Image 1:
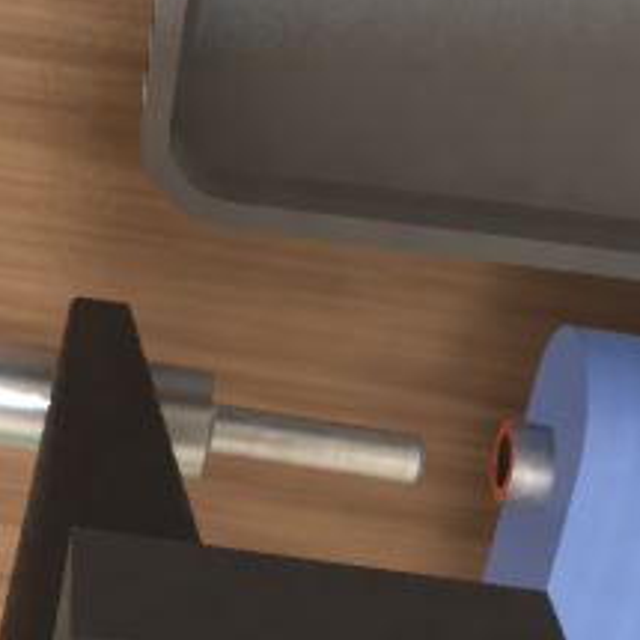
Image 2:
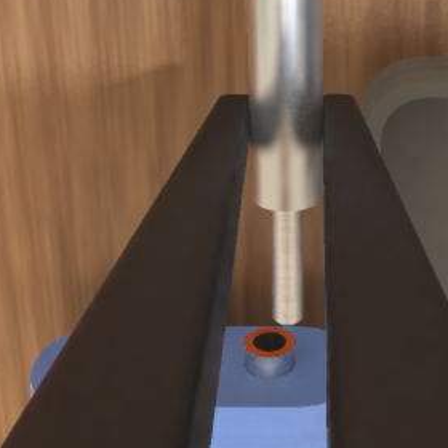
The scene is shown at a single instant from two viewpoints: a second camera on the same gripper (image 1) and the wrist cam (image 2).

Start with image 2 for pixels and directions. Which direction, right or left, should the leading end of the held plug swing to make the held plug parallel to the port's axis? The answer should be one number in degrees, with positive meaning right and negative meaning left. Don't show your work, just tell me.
0
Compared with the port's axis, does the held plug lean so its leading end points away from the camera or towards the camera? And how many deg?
0 deg
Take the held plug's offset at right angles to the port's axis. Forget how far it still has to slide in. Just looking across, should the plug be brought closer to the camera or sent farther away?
farther away
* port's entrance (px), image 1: [503, 461]
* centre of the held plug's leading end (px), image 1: [421, 460]
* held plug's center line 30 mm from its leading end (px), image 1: [60, 403]
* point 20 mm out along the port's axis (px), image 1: [273, 424]
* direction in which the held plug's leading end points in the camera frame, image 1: [0.99, 0.15, -0.02]
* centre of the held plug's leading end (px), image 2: [288, 319]
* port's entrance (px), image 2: [269, 341]
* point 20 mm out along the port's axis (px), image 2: [267, 213]
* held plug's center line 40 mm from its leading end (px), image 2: [285, 27]
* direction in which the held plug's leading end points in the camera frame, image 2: [0.00, 0.96, 0.29]
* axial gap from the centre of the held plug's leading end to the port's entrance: 9 mm
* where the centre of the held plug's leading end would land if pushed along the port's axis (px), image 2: [288, 375]
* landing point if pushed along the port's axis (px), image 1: [526, 476]
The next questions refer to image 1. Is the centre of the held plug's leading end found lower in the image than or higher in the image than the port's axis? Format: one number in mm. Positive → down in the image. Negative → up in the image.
+1
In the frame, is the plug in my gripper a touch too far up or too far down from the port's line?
down
